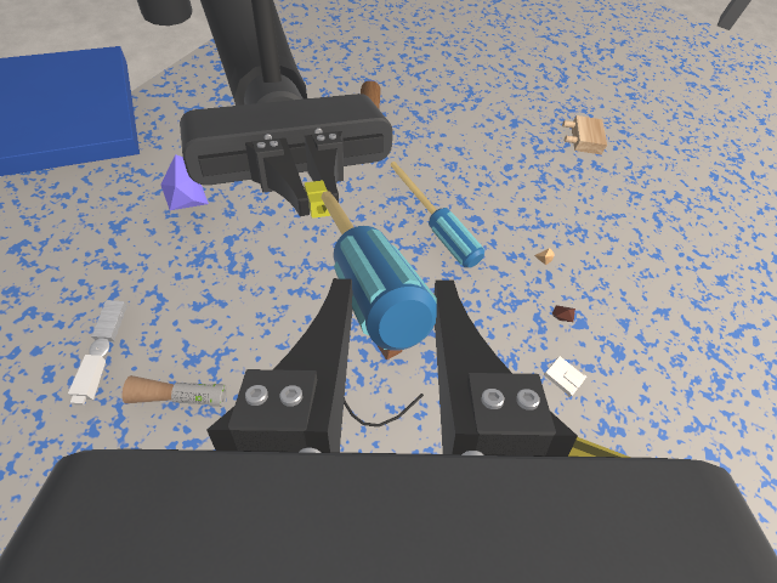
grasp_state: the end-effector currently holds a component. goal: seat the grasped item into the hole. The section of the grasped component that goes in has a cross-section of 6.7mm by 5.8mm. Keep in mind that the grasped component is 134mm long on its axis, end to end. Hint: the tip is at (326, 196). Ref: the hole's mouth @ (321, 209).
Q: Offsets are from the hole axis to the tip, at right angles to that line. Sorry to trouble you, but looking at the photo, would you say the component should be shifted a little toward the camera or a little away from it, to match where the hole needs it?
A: away
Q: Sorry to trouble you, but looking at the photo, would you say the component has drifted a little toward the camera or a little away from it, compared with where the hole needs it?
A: toward
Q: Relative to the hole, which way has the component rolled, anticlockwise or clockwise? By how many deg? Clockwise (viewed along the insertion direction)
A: Unclear from this view: probably between 15 deg clockwise and 14 deg anticlockwise. I'd look again from closer, or from another side.
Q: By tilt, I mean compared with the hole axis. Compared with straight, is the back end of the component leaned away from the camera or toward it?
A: Toward the camera
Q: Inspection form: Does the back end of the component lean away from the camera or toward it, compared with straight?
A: The back end leans 14° toward the camera.
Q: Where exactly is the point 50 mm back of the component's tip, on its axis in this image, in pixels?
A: (346, 228)
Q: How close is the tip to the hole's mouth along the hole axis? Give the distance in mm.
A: 6.7 mm
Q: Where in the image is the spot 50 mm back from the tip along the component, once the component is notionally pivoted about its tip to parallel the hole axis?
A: (347, 251)
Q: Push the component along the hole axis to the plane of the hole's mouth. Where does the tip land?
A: (324, 189)
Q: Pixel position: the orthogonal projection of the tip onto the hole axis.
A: (323, 215)
